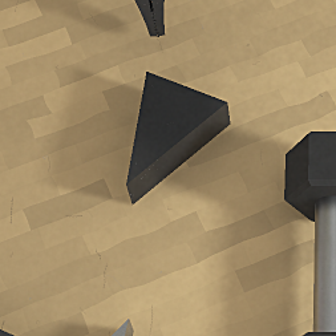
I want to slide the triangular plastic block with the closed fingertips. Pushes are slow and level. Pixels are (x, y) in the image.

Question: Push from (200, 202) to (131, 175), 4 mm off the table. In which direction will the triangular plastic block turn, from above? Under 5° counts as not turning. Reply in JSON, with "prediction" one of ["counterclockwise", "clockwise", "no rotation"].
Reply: {"prediction": "clockwise"}

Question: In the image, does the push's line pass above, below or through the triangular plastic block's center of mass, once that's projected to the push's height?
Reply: Below it

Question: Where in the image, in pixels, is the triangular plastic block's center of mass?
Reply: (169, 129)

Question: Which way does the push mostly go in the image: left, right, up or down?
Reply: left
